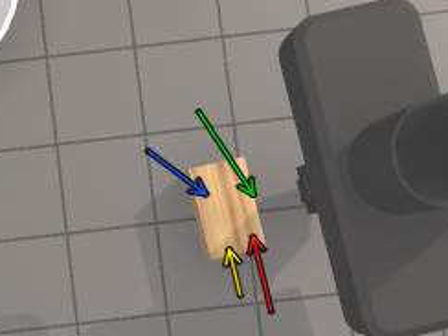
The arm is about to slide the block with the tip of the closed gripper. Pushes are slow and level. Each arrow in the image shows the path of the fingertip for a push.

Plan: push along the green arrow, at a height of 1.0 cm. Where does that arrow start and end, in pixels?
From (198, 111) to (253, 194)

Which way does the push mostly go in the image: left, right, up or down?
down

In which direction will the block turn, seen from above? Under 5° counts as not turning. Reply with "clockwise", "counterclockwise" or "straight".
clockwise
